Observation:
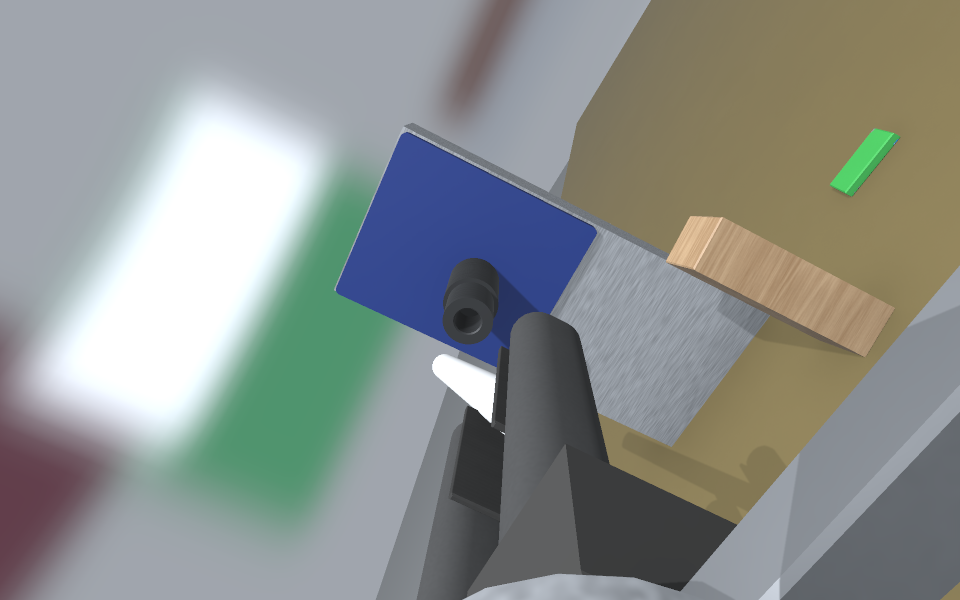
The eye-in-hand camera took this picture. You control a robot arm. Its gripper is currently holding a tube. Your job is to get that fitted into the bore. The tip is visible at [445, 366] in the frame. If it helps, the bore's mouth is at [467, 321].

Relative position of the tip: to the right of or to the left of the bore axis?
left
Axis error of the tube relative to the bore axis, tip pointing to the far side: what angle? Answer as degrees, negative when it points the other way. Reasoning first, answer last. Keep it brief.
Tip at [445, 366]
50 mm back along its center line: [463, 378]
If it were straight, that would be at [429, 434]
The difference has a component of 53.7 px to the near side
At about 2.56 px/mm, that's 53.7 / 2.56 = 21.0 mm
Its tail end leans asin(21.0 / 50) = 25° that way, so its tip points to the far side
=> +25
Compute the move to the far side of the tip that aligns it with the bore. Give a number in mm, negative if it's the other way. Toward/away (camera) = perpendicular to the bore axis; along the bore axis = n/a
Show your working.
Tip at [445, 366], bore at [467, 321]
Gap along the axis ≈ 14.0 mm
Pushed straight in, it lands at [448, 352]
Its miss has a component of 33.8 px to the far side
Scale that way ≈ 2.05 px/mm
Offset = 33.8 / 2.05 = 16.5 mm
=> -16.5
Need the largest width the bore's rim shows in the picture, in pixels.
26 px
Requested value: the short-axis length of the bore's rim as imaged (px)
24 px
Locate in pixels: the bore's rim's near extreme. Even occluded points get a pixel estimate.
[470, 309]
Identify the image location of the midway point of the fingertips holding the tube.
[513, 392]
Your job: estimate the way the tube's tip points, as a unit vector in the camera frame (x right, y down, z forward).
[-0.19, 0.04, 0.98]
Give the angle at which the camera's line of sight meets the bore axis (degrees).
23°
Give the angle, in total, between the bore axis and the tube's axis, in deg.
26°
